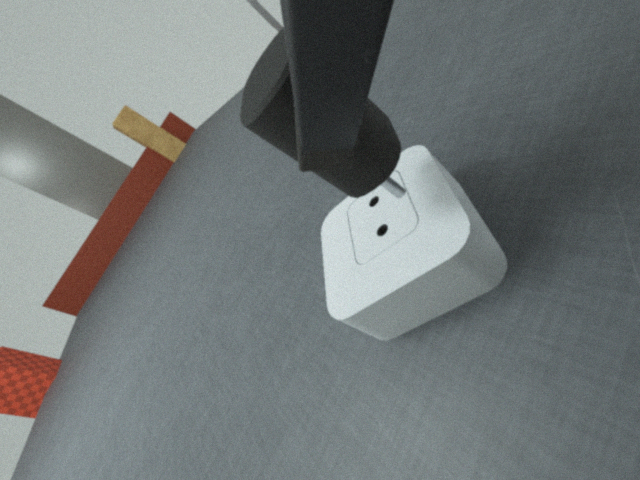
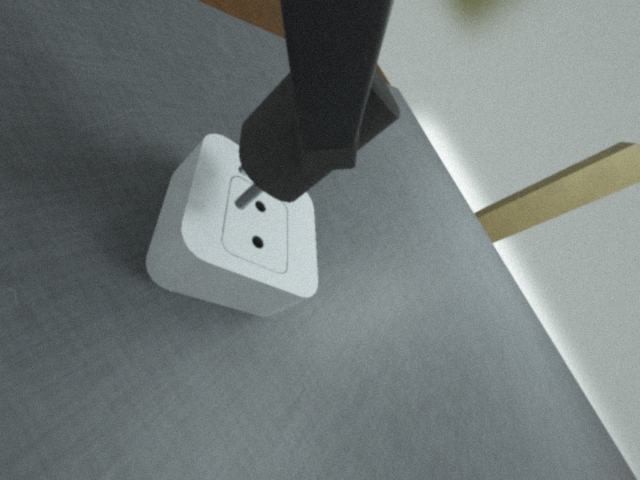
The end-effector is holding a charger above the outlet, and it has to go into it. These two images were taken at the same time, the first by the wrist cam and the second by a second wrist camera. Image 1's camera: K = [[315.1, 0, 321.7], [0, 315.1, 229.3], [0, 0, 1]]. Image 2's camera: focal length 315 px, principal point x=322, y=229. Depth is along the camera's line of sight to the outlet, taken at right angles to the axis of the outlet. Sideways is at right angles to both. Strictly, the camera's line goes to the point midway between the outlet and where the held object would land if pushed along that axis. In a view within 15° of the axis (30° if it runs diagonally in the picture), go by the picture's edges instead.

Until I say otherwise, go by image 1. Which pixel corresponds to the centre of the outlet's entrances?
x=377, y=215
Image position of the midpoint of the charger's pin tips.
x=394, y=177
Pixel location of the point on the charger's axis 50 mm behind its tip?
x=293, y=95
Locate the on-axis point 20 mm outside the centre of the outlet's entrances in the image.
x=346, y=190
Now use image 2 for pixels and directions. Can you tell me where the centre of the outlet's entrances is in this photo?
x=259, y=223
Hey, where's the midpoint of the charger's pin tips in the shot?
x=240, y=187
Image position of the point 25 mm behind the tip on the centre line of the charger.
x=285, y=145
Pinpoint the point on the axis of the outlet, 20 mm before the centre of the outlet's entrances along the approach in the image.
x=290, y=200
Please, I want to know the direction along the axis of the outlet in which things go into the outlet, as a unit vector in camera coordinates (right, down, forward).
[-0.72, 0.44, 0.53]
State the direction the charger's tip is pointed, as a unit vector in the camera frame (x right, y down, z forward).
[-0.73, 0.51, 0.46]
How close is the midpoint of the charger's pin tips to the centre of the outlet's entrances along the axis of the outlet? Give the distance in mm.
11.3 mm
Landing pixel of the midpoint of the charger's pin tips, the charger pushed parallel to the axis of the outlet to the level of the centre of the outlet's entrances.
x=223, y=202
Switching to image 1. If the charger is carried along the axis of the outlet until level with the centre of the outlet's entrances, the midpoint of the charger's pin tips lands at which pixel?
x=411, y=192
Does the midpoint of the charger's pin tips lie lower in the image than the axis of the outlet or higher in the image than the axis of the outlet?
Higher
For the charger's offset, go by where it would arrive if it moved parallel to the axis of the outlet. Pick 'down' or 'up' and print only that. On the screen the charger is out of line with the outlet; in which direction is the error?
up
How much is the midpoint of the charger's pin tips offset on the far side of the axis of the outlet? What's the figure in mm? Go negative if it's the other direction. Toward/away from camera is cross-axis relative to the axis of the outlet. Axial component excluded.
-7.1
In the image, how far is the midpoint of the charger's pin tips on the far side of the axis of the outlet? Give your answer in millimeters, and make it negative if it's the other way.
-7.1
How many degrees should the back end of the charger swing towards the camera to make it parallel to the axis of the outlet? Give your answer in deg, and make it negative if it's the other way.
-4.6
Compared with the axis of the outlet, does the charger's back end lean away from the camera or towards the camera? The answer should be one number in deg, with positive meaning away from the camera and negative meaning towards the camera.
-4.6
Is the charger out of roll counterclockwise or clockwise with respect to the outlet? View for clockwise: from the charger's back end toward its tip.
Clockwise
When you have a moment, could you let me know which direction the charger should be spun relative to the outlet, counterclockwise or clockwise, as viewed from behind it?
Counterclockwise
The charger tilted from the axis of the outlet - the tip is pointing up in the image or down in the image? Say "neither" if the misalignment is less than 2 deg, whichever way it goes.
Up
